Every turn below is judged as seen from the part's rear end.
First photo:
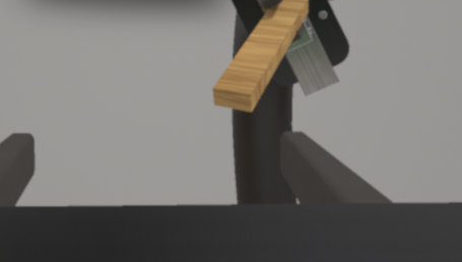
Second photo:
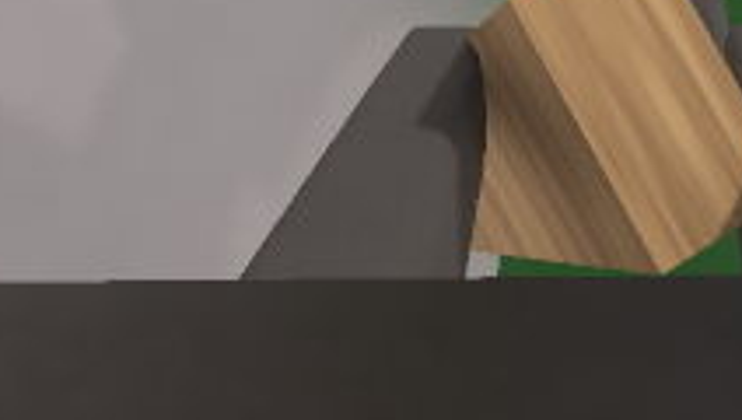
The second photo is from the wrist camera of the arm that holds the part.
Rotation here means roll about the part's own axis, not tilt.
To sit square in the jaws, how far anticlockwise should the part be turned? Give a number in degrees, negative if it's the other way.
-30

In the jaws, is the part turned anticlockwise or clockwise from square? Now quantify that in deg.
30 deg anticlockwise

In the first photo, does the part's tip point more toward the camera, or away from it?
Toward

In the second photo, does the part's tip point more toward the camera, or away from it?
Away
